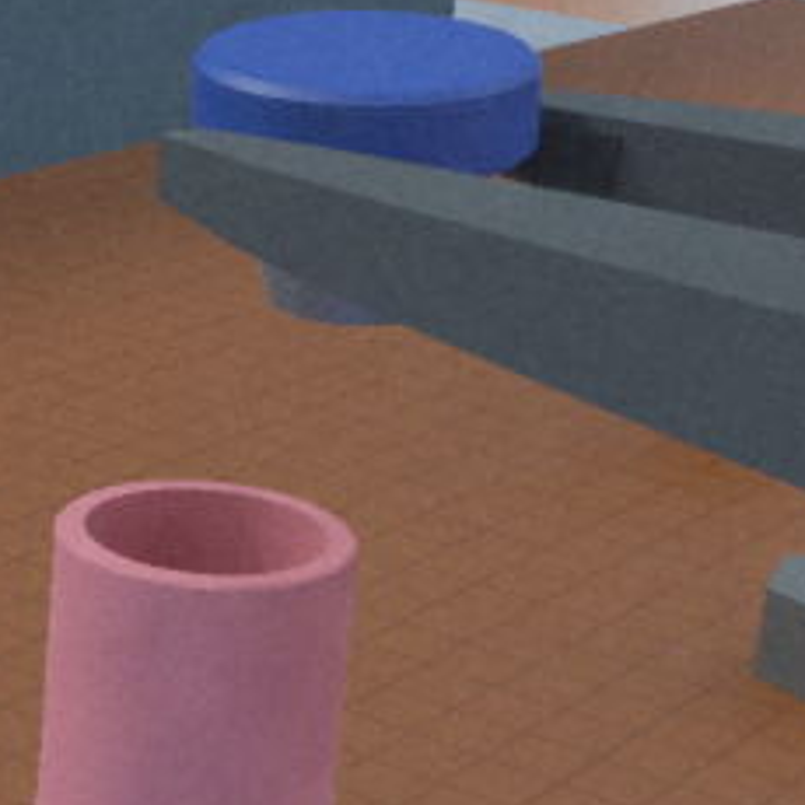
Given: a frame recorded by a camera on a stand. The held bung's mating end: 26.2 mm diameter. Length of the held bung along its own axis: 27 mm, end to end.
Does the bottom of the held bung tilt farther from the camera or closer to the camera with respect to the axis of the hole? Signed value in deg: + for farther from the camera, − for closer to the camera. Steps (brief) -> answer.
If it were straight, the held bung would be seen about 75° from end-on
It's seen about 71° from end-on
Its upper end leans 75 - 71 = 4° closer to the camera, so its bottom points farther from the camera
Answer: 4

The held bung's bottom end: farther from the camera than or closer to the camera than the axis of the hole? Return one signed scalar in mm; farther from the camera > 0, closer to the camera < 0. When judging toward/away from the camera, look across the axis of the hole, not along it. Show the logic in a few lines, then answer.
Bottom at (356, 295), hole at (206, 530)
Gap along the axis ≈ 24.8 mm
Pushed straight in, it lands at (335, 507)
Its miss has a component of 34.1 px farther from the camera
Scale that way ≈ 3.05 px/mm
Offset = 34.1 / 3.05 = 11.2 mm
Answer: 11.2

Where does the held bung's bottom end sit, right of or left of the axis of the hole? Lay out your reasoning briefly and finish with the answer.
Bottom at (356, 295), hole at (206, 530)
Gap along the axis ≈ 24.8 mm
Pushed straight in, it lands at (335, 507)
Its miss has a component of 126.5 px right
Scale that way ≈ 9.05 px/mm
Offset = 126.5 / 9.05 = 14.0 mm
Answer: right

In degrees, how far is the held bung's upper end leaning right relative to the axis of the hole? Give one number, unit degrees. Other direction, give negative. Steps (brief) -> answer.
Bottom at (356, 295)
20 mm back along its center line: (363, 118)
If it were straight, that would be at (374, 115)
The difference has a component of 10.2 px left
At about 9.42 px/mm, that's 10.2 / 9.42 = 1.1 mm
Its upper end leans asin(1.1 / 20) = 3° that way, so its bottom points right
Answer: -3
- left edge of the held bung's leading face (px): (266, 292)
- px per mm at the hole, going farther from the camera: 3.2
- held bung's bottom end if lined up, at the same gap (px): (224, 312)
